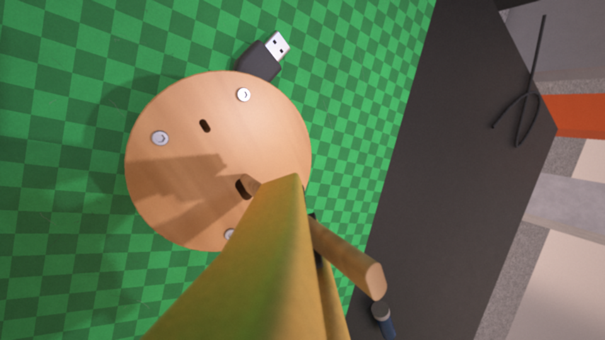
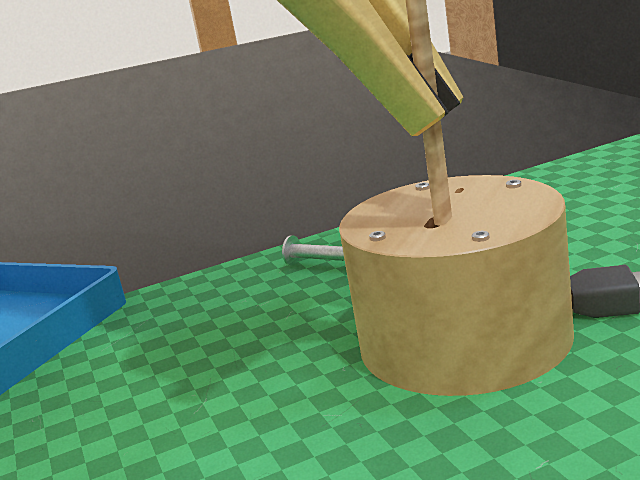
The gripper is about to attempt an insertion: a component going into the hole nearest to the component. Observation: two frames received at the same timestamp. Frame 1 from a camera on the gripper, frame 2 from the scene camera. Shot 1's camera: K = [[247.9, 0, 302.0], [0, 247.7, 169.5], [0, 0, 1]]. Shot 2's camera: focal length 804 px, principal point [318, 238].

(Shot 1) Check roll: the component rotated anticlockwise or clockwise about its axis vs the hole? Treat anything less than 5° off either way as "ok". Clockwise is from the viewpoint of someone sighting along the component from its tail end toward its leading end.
ok

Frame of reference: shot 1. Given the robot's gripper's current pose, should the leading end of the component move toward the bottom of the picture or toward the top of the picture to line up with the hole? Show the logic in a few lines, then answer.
Leading end at [247, 183], hole at [244, 189]
Gap along the axis ≈ 0.2 mm
Pushed straight in, it lands at [247, 183]
Its miss has a component of 5.6 px toward the top of the picture
Scale that way ≈ 2.41 px/mm
Offset = 5.6 / 2.41 = 2.3 mm
=> down

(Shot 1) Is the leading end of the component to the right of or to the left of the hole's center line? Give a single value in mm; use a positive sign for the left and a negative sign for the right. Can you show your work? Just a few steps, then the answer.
Leading end at [247, 183], hole at [244, 189]
Gap along the axis ≈ 0.2 mm
Pushed straight in, it lands at [247, 183]
Its miss has a component of 3.5 px to the right
Scale that way ≈ 2.49 px/mm
Offset = 3.5 / 2.49 = 1.4 mm
=> -1.4
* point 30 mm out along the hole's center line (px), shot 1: [278, 218]
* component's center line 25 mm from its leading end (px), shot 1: [275, 204]
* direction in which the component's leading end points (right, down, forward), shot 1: [-0.52, -0.22, 0.82]
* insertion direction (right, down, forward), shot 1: [-0.52, -0.22, 0.82]
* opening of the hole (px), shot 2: [434, 222]
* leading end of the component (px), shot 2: [443, 219]
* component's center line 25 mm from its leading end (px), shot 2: [433, 140]
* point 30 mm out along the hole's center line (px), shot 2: [422, 125]
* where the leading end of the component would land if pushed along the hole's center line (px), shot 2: [443, 220]

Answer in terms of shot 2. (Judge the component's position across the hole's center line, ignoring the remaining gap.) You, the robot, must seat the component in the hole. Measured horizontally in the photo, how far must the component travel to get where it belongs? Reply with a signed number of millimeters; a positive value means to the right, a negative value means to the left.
-2.6 mm

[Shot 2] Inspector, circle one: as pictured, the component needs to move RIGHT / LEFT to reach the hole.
Left
